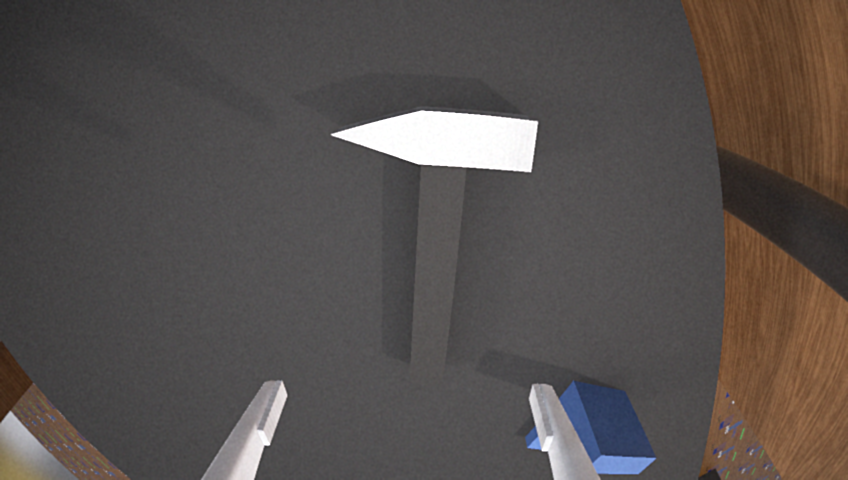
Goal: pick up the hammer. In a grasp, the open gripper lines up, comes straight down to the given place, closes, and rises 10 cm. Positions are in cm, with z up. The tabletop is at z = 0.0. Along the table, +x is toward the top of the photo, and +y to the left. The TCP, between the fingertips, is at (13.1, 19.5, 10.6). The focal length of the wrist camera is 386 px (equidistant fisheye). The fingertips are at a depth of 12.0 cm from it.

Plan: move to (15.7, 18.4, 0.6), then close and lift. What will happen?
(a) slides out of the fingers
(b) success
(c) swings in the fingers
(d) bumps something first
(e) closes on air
b
